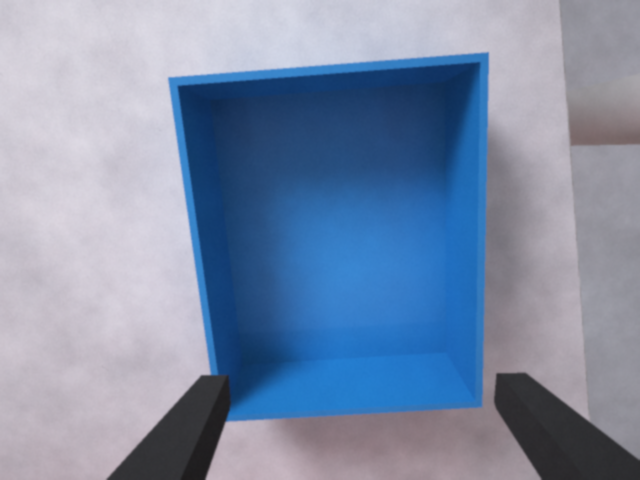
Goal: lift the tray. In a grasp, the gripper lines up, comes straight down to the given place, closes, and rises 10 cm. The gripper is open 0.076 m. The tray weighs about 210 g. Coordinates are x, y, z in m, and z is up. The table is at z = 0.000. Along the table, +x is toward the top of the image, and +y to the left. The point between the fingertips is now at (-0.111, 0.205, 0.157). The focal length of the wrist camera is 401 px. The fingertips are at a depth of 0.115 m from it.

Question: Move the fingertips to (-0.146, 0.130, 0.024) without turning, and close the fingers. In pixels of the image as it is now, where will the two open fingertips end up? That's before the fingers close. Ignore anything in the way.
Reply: (399, 318) and (520, 316)

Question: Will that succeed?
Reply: Yes
